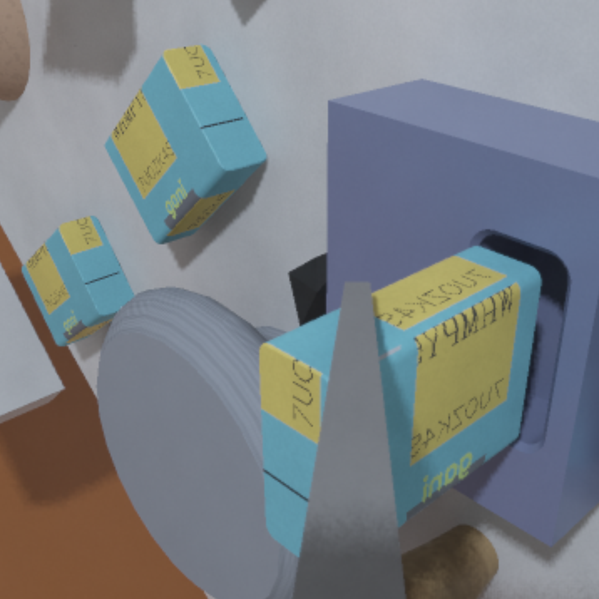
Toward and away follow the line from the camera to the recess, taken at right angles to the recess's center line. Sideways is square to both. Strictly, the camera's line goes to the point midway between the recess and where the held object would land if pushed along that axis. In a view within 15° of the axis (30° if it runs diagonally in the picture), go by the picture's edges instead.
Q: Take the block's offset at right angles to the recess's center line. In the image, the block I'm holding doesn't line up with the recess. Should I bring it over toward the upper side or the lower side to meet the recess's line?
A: lower
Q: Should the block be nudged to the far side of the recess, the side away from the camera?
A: No
